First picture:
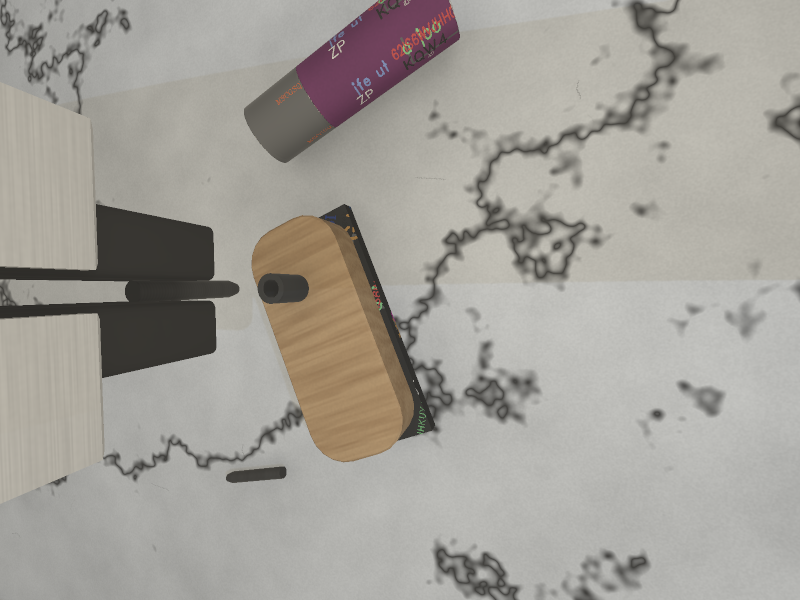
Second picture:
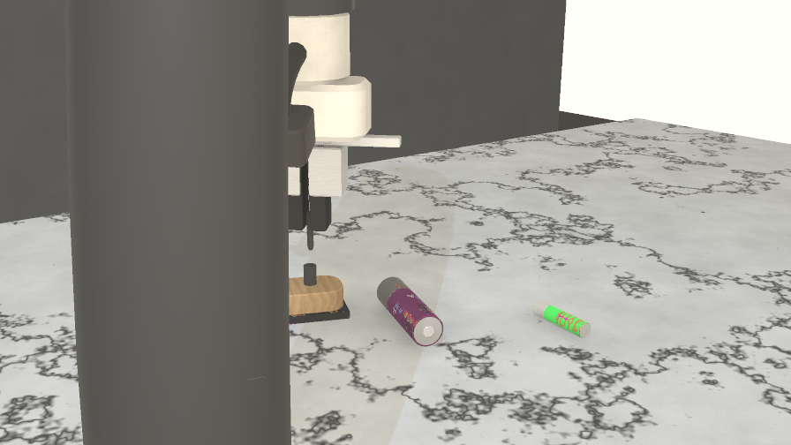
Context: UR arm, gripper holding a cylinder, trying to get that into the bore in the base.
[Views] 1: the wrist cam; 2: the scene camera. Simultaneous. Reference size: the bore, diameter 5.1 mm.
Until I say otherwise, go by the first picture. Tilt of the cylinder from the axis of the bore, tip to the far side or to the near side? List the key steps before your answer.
If it were straight, the cylinder would be seen about 41° from end-on
It's seen about 43° from end-on
Its rear end leans 43 - 41 = 2° to the far side, so its tip points to the near side
Answer: Near side
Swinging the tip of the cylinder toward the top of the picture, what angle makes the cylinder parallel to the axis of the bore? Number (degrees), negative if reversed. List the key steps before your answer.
Tip at (235, 288)
20 mm back along its center line: (163, 290)
If it were straight, that would be at (166, 289)
The difference has a component of 1.6 px toward the bottom of the picture
At about 4.79 px/mm, that's 1.6 / 4.79 = 0.3 mm
Its rear end leans asin(0.3 / 20) = 1° that way, so its tip points toward the top of the picture
Answer: -1
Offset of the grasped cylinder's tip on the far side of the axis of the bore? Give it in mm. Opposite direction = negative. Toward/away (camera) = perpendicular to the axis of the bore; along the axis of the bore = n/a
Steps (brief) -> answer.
The first picture: tip at (235, 288), bore at (270, 288)
The second picture: tip at (310, 249), bore at (309, 265)
Let g be the gap along the axis, d the offset away from the first picture's camera, and s the offset downward in the first picture
s ≈ 0.0 mm
In the first picture it looks 8.7 mm out along the axis: 0.59 g + 0.8 d = 8.7
In the second picture it looks 10.5 mm out along the axis: 0.94 g + 0.34 d + 0.08 s = 10.5
Solving: g = 9.9 mm, d = 3.6 mm
Answer: +3.6
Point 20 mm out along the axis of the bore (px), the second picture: (309, 237)
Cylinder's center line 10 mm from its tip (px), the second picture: (310, 235)
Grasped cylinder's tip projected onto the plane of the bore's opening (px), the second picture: (311, 263)
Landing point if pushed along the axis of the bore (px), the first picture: (260, 288)
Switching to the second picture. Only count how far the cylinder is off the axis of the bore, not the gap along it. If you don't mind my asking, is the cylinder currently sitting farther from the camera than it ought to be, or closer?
farther
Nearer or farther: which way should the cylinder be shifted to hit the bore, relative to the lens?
Nearer
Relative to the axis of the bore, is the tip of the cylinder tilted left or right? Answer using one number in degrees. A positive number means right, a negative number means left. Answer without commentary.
0
